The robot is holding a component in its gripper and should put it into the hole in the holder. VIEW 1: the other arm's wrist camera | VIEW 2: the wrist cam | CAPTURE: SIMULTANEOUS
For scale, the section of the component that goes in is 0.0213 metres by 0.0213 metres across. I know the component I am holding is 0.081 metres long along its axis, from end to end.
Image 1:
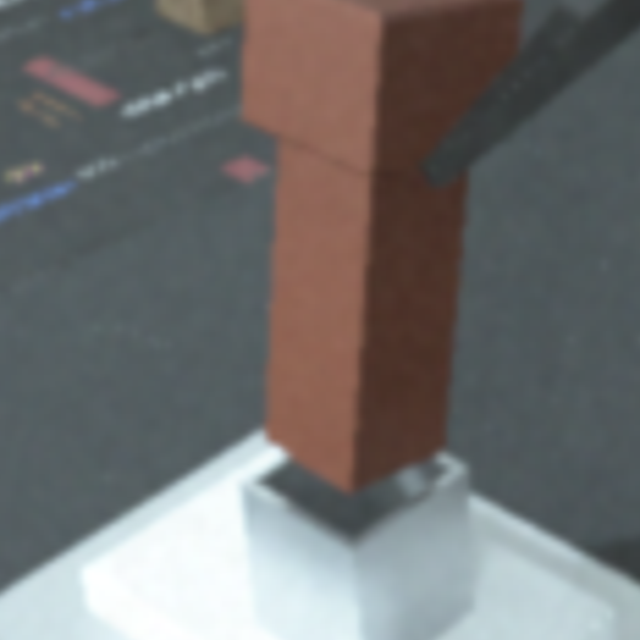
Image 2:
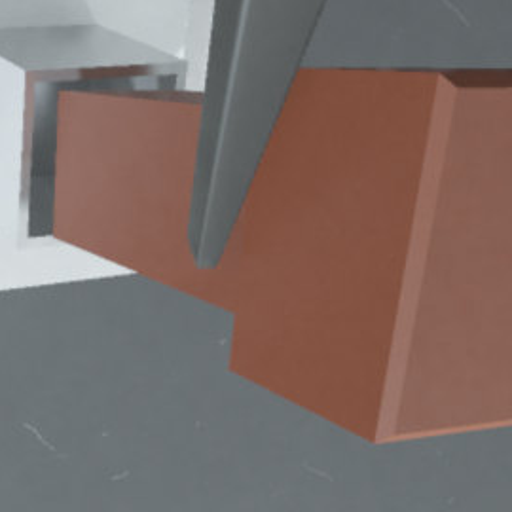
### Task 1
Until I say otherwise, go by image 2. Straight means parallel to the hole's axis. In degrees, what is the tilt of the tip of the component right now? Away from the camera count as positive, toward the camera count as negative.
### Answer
+6°
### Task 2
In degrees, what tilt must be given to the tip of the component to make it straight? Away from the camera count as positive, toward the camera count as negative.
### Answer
-6°
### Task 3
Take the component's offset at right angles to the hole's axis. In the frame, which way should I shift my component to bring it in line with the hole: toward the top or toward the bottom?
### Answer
bottom
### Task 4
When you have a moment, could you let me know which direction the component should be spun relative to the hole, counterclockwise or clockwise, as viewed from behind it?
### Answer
Counterclockwise
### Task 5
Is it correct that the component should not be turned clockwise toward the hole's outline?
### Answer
Yes
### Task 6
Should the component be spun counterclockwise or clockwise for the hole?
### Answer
Counterclockwise
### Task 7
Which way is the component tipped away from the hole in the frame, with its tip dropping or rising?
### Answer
dropping
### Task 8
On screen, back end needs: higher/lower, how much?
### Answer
Lower, 8°
